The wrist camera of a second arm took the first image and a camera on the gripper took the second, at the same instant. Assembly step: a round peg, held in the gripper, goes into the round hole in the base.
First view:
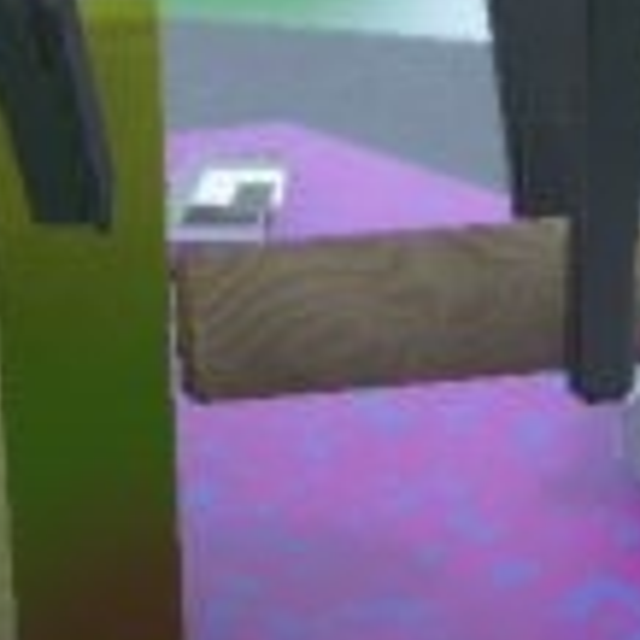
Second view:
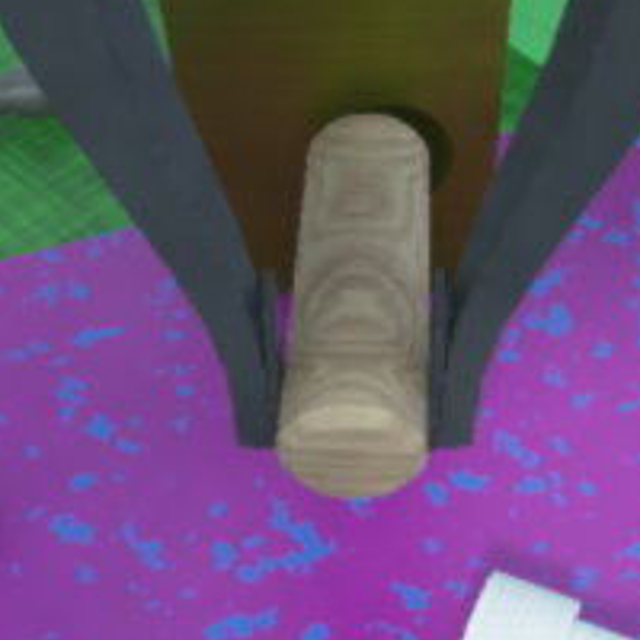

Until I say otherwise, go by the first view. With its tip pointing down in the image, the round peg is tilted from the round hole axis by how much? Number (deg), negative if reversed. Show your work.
Tip at [175, 326]
50 mm back along its center line: [541, 295]
If it were straight, that would be at [537, 303]
The difference has a component of 7.0 px up in the image
At about 7.25 px/mm, that's 7.0 / 7.25 = 1.0 mm
Its tail end leans asin(1.0 / 50) = 1° that way, so its tip points down in the image
So: +1
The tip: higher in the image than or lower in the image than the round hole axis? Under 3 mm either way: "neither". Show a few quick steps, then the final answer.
Tip at [175, 326], round hole at [155, 335]
Gap along the axis ≈ 2.5 mm
Pushed straight in, it lands at [156, 327]
Its miss has a component of 7.9 px up in the image
Scale that way ≈ 7.46 px/mm
Offset = 7.9 / 7.46 = 1.1 mm
So: neither
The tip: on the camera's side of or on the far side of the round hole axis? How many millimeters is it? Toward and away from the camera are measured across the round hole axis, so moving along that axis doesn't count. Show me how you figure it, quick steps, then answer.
The first view: tip at [175, 326], round hole at [155, 335]
The second view: tip at [368, 157], round hole at [388, 157]
Let g be the gap along the axis, d the offset away from the first view's camera, and s the offset downward in the first view
s ≈ -1.1 mm
In the first view it looks 2.7 mm out along the axis: 1.0 g - 0.05 d = 2.7
In the second view it looks -3.4 mm across the axis (right is positive): 0.95 d - 0.31 s = -3.4
Solving: g = 2.5 mm, d = -3.9 mm
So: Camera's side, 3.9 mm
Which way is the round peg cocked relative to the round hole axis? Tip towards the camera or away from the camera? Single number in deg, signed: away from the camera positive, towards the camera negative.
+3
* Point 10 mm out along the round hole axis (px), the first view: [229, 331]
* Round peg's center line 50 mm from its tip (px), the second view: [356, 372]
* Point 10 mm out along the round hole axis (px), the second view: [389, 195]
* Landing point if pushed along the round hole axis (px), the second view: [368, 148]
